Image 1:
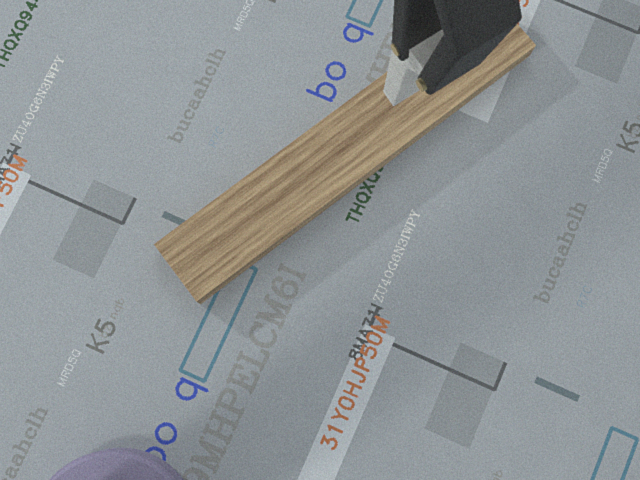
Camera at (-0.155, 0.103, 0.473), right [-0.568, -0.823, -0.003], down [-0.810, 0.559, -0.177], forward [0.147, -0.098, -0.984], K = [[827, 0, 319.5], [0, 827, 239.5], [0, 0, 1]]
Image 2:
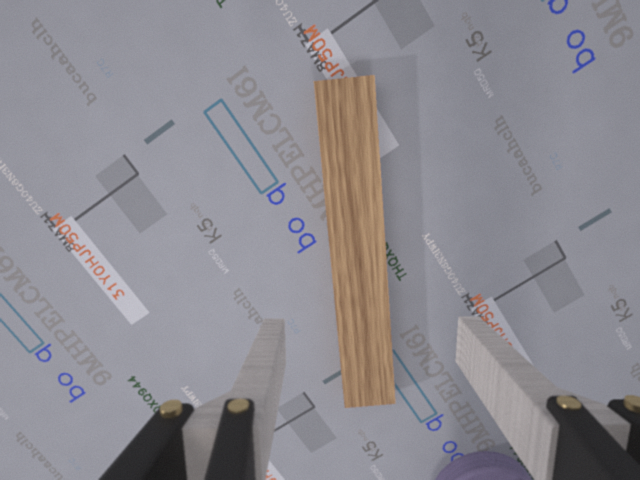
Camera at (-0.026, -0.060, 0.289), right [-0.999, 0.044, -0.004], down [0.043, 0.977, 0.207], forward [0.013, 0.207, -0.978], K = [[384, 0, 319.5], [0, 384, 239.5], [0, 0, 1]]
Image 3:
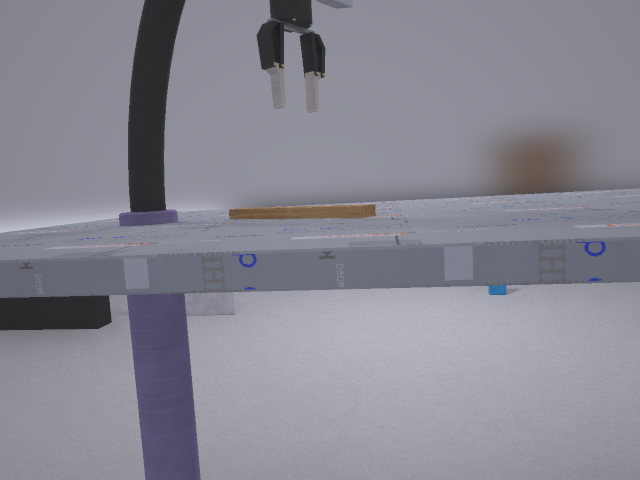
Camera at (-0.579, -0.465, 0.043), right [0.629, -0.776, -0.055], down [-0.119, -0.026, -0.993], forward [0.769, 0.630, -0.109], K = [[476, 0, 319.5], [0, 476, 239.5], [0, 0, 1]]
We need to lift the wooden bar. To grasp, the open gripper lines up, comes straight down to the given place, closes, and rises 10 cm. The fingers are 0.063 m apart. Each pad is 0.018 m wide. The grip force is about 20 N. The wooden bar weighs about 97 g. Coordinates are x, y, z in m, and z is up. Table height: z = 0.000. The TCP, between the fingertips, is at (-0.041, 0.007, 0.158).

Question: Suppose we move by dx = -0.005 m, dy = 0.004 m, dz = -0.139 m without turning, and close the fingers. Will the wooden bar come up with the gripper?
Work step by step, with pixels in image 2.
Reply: Open fingertips: (311, 257) and (398, 256)
Their height above the table: 0.019 m
Way in: clear.
Between the pads: nothing. They close 0.003 m short of it.
Answer: No.
